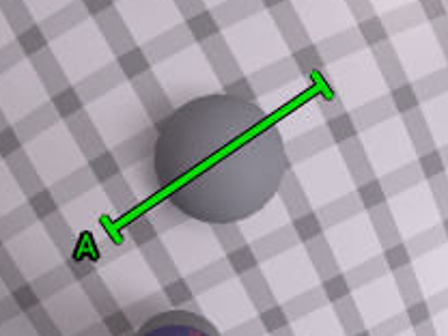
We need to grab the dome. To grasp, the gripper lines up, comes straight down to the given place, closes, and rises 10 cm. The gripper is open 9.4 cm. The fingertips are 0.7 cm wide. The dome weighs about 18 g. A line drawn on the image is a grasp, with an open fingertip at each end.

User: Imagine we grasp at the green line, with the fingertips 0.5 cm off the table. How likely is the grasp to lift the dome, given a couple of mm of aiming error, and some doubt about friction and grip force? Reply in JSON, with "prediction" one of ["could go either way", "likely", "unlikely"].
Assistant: {"prediction": "likely"}
